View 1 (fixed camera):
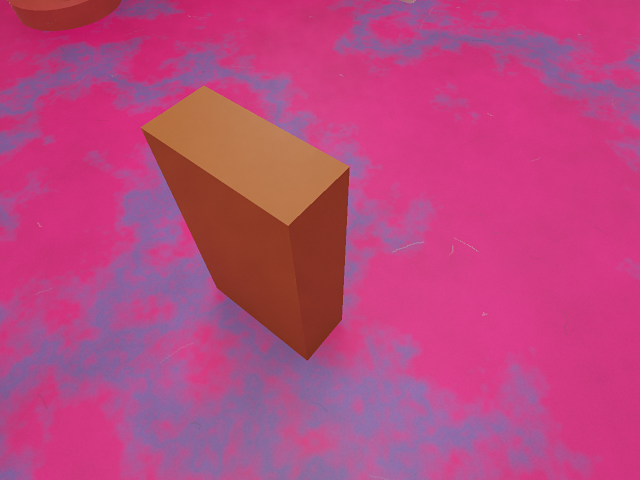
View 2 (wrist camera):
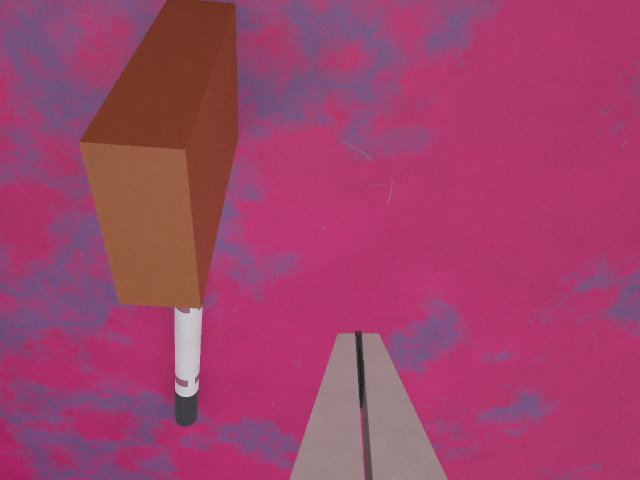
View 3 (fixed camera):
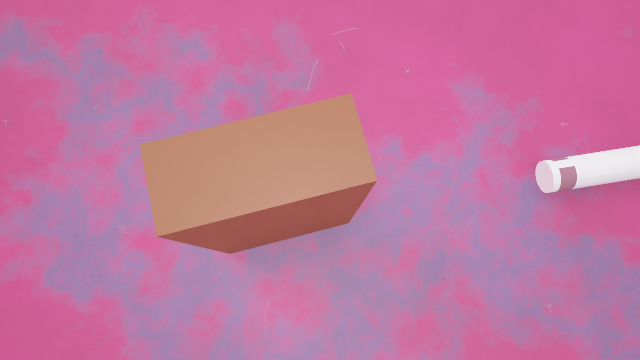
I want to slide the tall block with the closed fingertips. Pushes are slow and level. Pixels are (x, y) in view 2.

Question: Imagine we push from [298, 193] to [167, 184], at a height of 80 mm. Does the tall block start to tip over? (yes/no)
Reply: yes

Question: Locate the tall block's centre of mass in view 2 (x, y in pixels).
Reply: [183, 138]
